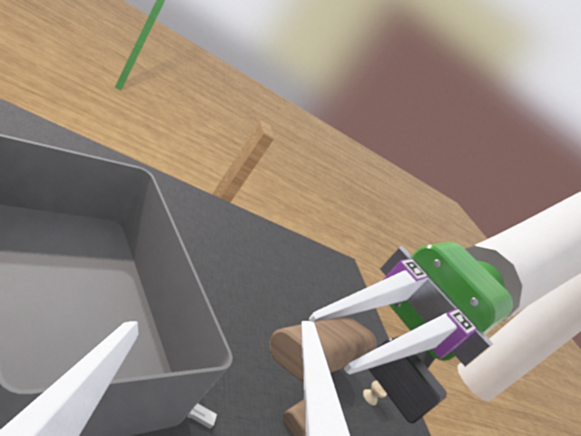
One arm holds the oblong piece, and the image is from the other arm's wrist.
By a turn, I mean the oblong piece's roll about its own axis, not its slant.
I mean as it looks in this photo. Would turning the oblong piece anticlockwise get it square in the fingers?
no
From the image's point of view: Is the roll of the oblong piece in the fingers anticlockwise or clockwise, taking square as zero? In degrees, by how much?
anticlockwise, 20°
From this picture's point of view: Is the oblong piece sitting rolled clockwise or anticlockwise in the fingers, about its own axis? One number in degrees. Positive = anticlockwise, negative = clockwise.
20
